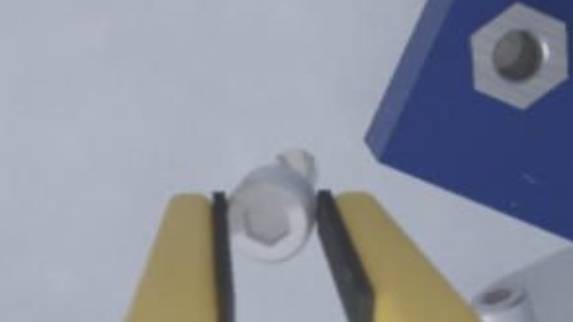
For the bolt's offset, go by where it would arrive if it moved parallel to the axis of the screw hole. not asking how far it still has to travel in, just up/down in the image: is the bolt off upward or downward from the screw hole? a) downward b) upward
a
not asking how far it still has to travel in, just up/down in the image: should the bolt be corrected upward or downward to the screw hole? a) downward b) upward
b
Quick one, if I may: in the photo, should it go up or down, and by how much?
Up, 14.8 mm
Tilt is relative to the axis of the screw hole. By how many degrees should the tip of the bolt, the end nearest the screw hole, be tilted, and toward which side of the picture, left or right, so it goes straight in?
12° to the left
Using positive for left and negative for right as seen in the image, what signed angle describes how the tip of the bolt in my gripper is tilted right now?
-12°
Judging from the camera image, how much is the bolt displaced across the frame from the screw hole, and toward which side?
41.4 mm toward the left
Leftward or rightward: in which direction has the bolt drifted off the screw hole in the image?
Leftward
